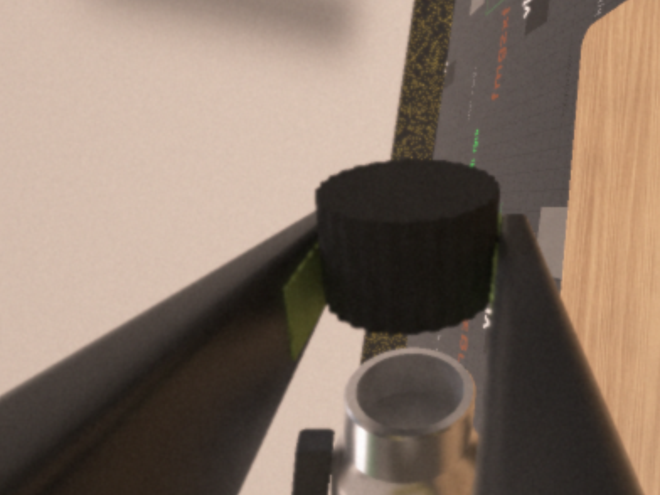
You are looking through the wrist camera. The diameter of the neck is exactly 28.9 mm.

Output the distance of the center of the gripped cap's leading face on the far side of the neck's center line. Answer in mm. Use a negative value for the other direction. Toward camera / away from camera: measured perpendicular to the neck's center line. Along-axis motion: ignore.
0
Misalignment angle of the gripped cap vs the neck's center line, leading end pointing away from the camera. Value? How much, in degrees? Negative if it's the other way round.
-3
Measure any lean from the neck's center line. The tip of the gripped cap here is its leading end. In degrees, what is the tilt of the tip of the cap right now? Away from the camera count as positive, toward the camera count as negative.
-3°
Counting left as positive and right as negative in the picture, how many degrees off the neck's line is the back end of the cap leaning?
4°
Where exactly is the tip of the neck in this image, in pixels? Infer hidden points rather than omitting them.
(411, 388)
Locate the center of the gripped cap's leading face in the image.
(413, 286)
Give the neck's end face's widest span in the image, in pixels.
127
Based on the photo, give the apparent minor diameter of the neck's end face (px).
88
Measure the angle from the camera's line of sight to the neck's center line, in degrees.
48
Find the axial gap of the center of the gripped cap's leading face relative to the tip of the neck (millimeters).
26
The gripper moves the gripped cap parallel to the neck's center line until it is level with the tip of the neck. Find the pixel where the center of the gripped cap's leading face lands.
(408, 386)
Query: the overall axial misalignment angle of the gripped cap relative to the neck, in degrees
5
